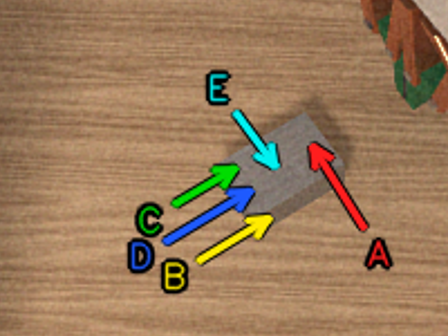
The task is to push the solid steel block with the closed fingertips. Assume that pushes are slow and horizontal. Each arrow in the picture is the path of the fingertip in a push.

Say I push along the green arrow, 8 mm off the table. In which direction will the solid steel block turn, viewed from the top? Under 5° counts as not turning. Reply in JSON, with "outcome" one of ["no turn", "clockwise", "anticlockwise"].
{"outcome": "clockwise"}
